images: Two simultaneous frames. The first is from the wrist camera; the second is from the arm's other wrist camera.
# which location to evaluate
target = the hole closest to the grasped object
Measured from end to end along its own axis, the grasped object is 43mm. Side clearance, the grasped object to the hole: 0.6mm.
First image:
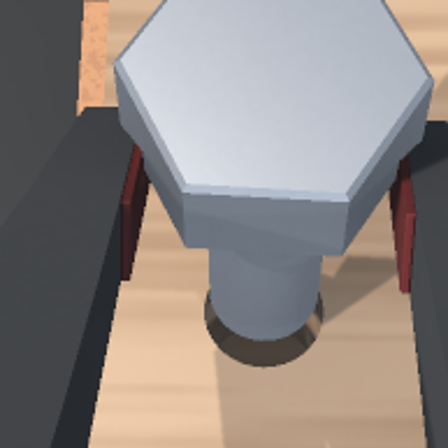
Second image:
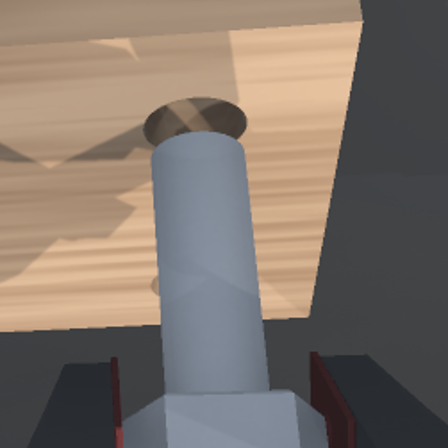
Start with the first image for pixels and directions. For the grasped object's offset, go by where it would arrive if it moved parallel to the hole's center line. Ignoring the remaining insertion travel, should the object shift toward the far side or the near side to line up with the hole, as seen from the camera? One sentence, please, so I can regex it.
It should shift toward the near side.
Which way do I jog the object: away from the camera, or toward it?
toward
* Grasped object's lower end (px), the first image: [264, 289]
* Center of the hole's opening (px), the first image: [263, 310]
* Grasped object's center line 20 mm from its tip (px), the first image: [267, 201]
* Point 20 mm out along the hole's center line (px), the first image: [267, 226]
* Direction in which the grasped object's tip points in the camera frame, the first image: [0.00, 0.44, 0.90]
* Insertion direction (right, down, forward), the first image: [0.00, 0.44, 0.90]
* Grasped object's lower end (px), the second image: [197, 157]
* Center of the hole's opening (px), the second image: [195, 126]
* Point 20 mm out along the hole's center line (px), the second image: [208, 283]
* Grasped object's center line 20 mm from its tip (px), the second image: [211, 317]
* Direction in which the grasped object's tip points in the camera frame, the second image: [0.00, -0.86, 0.51]
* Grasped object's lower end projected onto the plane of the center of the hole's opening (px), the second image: [195, 130]
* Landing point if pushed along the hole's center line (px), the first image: [263, 303]
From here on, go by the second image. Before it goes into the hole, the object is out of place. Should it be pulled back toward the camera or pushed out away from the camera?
Pulled back
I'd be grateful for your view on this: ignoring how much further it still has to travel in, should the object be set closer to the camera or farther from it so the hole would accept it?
closer
